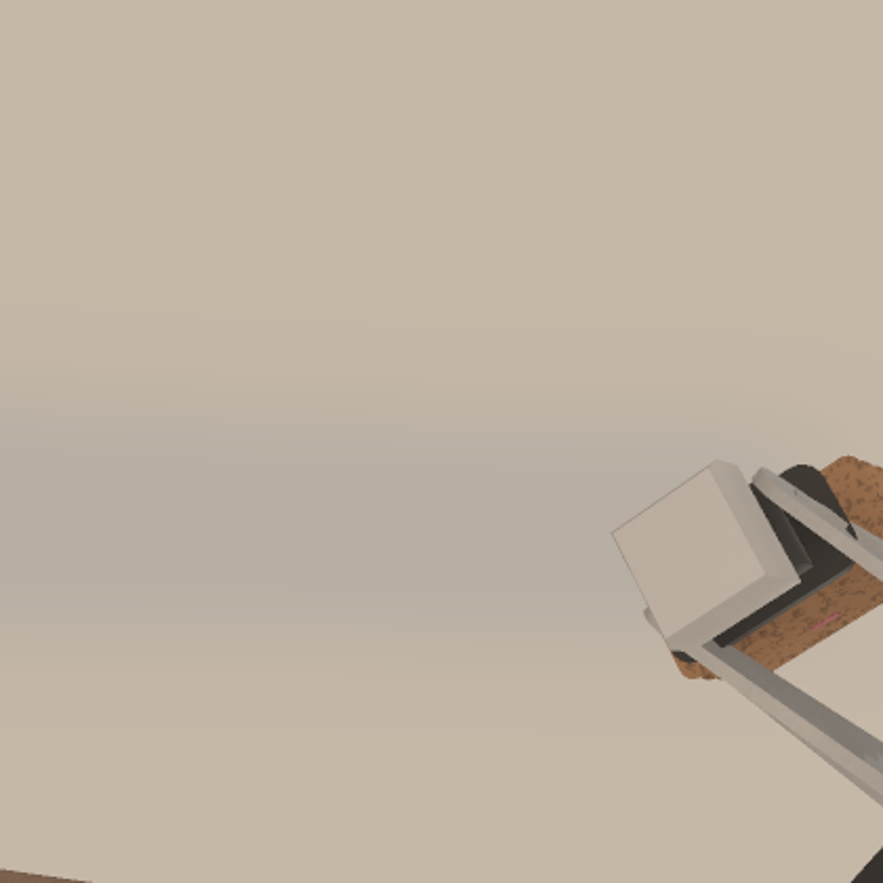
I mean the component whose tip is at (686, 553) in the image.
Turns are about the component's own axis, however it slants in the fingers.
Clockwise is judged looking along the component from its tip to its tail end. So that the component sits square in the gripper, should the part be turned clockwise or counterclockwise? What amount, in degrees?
18° counterclockwise
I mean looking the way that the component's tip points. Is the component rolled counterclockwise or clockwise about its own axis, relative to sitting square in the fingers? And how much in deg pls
18° counterclockwise
